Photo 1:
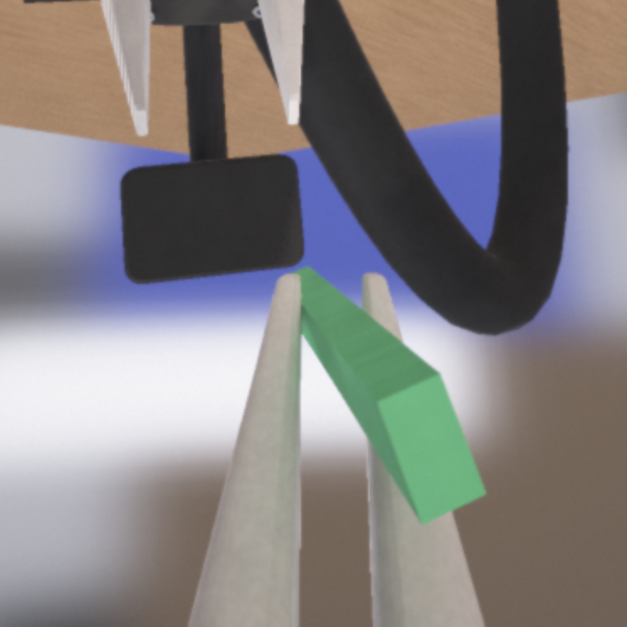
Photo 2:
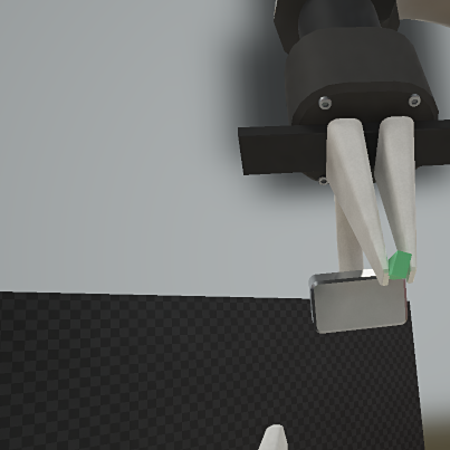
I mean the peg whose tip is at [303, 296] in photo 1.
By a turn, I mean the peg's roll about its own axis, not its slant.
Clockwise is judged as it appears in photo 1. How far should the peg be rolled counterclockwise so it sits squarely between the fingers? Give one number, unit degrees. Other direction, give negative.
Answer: -20.2
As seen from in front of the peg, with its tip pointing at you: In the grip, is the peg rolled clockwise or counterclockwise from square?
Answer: clockwise
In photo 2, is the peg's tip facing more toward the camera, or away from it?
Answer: toward
